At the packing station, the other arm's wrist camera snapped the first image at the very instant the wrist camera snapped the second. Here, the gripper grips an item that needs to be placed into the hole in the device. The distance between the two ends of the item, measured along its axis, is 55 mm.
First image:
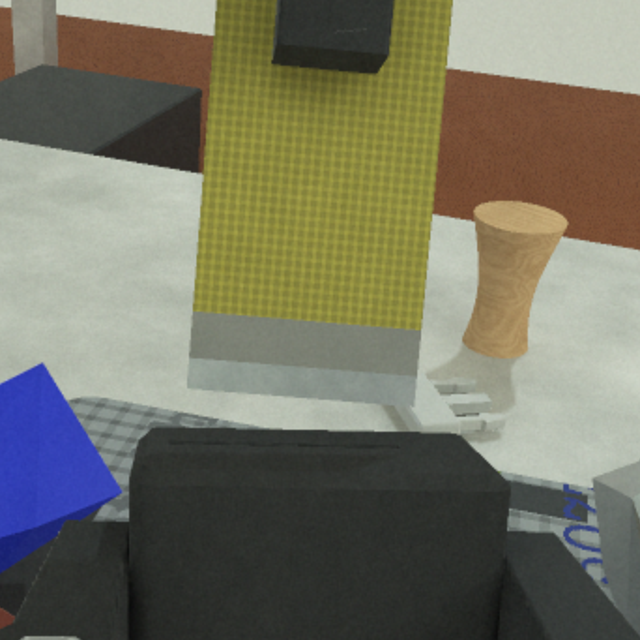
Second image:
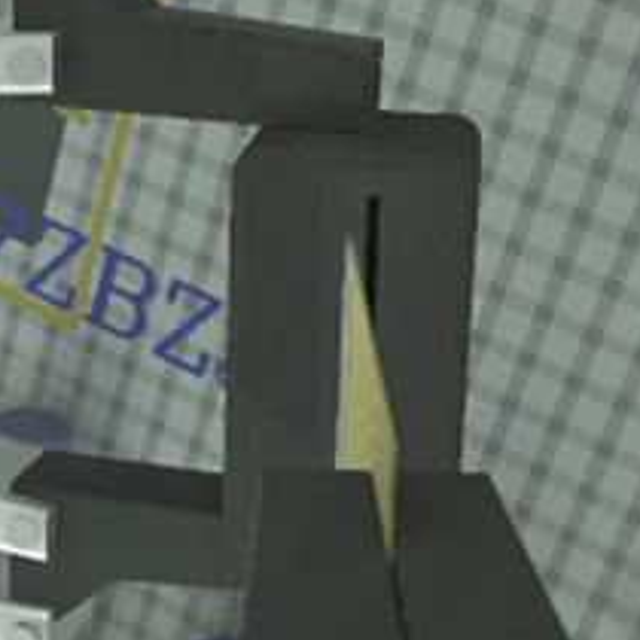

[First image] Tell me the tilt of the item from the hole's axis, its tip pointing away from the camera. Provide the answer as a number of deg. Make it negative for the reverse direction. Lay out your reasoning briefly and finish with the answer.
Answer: If it were straight, the item would be seen about 79° from end-on
It's seen about 88° from end-on
Its tail end leans 88 - 79 = 9° away from the camera, so its tip points toward the camera
=> -9

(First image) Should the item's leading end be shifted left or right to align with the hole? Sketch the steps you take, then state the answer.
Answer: Tip at (300,397), hole at (283,444)
Gap along the axis ≈ 6.8 mm
Pushed straight in, it lands at (298,448)
Its miss has a component of 15.5 px right
Scale that way ≈ 7.52 px/mm
Offset = 15.5 / 7.52 = 2.1 mm
=> left

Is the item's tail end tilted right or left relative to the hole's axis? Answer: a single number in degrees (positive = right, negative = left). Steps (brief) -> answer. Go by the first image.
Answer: Tip at (300,397)
30 mm back along its center line: (320,164)
If it were straight, that would be at (310,159)
The difference has a component of 10.8 px right
At about 7.93 px/mm, that's 10.8 / 7.93 = 1.4 mm
Its tail end leans asin(1.4 / 30) = 3° that way, so its tip points left
=> 3

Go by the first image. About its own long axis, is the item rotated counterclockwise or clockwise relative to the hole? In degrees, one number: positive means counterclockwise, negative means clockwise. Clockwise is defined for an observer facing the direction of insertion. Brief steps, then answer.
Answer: Across its tip, its midline runs from (191,389) to (408,406)
Matched to the hole, that would run from (191,389) to (408,406)
So it's rolled about 0°
=> 0

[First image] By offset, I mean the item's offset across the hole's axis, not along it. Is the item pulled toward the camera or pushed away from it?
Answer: pulled

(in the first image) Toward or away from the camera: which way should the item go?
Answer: Away from the camera
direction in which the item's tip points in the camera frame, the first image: [-0.08, 0.99, 0.09]
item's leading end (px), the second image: (342,369)
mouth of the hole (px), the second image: (367,335)
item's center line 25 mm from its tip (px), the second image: (358,467)
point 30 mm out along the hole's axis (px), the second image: (344,427)
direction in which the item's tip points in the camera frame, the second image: [0.00, -0.35, 0.94]
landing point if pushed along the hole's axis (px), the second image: (347,350)

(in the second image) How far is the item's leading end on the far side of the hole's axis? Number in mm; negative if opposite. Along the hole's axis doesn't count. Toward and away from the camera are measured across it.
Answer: 2.3

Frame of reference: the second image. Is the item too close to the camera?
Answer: No.
